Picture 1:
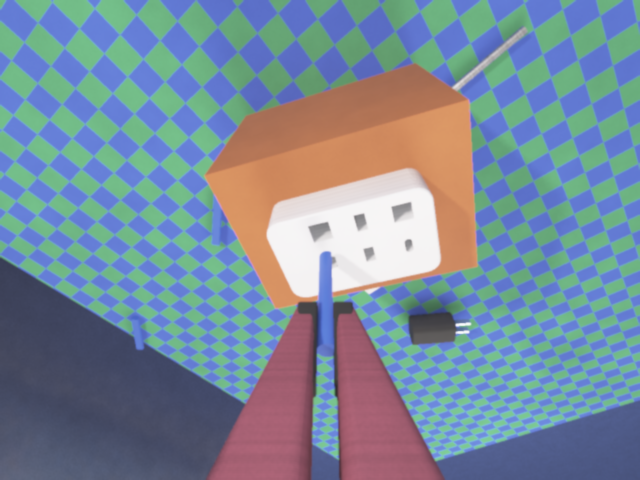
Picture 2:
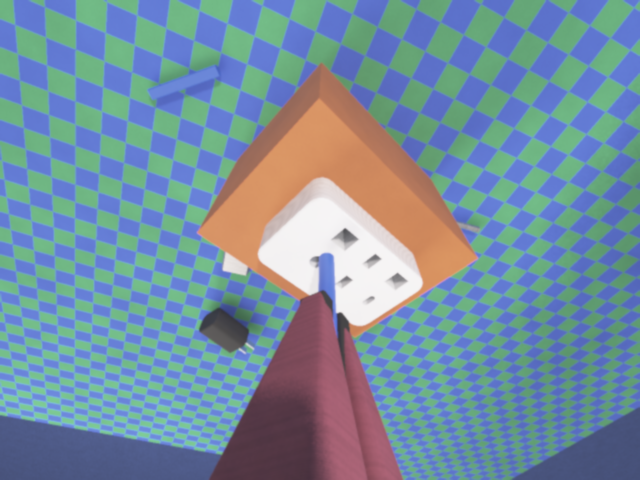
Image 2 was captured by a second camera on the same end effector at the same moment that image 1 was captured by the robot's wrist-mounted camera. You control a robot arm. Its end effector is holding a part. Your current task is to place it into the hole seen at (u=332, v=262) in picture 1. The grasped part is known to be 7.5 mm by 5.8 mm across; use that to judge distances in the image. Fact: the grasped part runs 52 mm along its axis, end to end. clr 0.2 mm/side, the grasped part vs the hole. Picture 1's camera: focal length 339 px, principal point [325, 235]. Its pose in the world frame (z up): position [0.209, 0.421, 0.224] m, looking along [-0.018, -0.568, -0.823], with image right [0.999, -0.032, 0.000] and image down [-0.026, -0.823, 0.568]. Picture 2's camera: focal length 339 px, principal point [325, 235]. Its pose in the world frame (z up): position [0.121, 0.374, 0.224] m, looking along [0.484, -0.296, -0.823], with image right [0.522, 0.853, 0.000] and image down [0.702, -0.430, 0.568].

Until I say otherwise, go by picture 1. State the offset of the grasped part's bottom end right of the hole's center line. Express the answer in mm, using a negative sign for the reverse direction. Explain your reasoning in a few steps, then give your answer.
Leading end at [327, 257], hole at [332, 262]
Gap along the axis ≈ 4.0 mm
Pushed straight in, it lands at [326, 252]
Its miss has a component of 4.9 px left
Scale that way ≈ 2.06 px/mm
Offset = 4.9 / 2.06 = 2.4 mm
Final answer: -2.4

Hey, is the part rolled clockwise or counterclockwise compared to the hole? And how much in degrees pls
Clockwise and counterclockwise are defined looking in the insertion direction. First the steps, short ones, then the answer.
Across its leading end, its midline runs from [320, 257] to [333, 257]
Matched to the hole, that would run from [321, 258] to [333, 255]
So it's rolled about 16° clockwise
Final answer: Clockwise, 16°

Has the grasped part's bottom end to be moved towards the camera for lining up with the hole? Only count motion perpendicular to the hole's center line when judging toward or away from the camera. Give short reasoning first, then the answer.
Picture 1: leading end at [327, 257], hole at [332, 262]
Picture 2: leading end at [326, 258], hole at [317, 262]
Let g be the gap along the axis, d the offset away from picture 1's camera, and s the offset to the right in picture 1
s ≈ -2.4 mm
In picture 1 it looks -2.7 mm out along the axis: 0.63 g + 0.77 d + 0.01 s = -2.7
In picture 2 it looks 4.4 mm across the axis (right is positive): -0.84 d + 0.54 s = 4.4
Solving: g = 4.0 mm, d = -6.8 mm
Final answer: No

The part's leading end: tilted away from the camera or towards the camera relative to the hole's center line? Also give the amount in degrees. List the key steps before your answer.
Leading end at [327, 257]
50 mm back along its center line: [327, 346]
If it were straight, that would be at [327, 346]
The difference has a component of 0.0 px away from the camera
At about 1.83 px/mm, that's 0.0 / 1.83 = 0.0 mm
Its back end leans asin(0.0 / 50) = 0° that way
Final answer: 0°
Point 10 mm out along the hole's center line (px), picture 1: [332, 276]
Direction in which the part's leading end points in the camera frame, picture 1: [0.00, -0.57, 0.82]
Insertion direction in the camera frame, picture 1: [0.00, -0.57, 0.82]
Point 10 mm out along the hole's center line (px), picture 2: [316, 275]
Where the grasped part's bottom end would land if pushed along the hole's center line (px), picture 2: [326, 253]

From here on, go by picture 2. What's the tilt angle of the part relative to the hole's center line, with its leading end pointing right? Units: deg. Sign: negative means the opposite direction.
0
